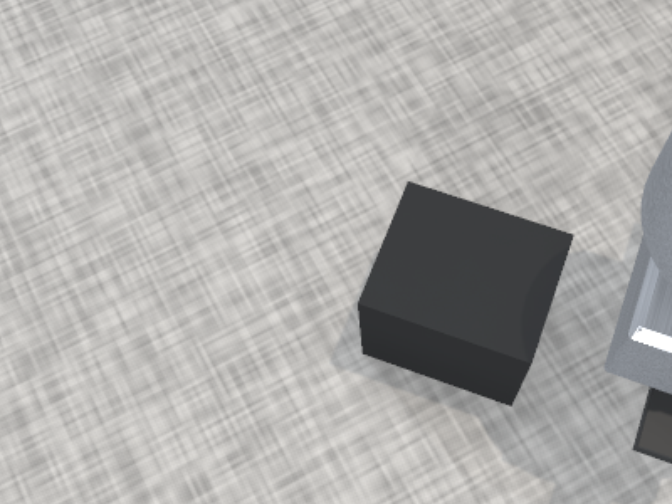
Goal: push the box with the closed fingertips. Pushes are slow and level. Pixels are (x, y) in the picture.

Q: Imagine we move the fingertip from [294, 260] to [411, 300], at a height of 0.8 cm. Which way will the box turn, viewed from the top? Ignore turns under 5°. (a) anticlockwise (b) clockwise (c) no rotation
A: c

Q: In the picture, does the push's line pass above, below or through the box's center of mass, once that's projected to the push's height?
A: Through it

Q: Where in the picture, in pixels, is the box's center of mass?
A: [461, 298]

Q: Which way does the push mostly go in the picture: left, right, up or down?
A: right
